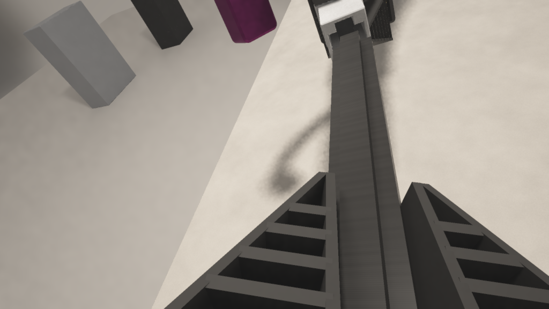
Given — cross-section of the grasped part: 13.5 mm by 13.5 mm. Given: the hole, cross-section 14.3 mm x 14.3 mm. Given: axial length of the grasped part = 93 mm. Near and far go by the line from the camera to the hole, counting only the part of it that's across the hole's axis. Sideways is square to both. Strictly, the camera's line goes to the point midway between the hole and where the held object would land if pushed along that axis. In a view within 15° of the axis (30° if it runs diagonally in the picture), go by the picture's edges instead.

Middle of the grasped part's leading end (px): (353, 50)
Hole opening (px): (347, 36)
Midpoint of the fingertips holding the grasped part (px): (363, 203)
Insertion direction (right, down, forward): [0.07, -0.68, 0.73]
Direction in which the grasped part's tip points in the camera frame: [0.16, -0.70, 0.70]
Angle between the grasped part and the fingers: 0 degrees
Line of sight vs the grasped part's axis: 26 degrees
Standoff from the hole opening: 18 mm
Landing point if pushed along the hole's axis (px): (348, 32)
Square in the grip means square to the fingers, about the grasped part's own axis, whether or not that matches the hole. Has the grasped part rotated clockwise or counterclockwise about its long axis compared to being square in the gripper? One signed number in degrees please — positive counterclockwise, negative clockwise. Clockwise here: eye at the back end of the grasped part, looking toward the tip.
24
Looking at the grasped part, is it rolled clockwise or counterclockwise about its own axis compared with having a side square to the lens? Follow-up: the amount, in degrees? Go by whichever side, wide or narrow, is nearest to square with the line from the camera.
11 degrees counterclockwise
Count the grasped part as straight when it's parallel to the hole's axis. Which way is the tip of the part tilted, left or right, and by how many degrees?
Right, 6 degrees
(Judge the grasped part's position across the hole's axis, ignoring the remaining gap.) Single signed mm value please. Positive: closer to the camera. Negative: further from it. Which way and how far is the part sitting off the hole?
2
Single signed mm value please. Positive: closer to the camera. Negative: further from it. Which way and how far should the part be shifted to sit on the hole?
-2
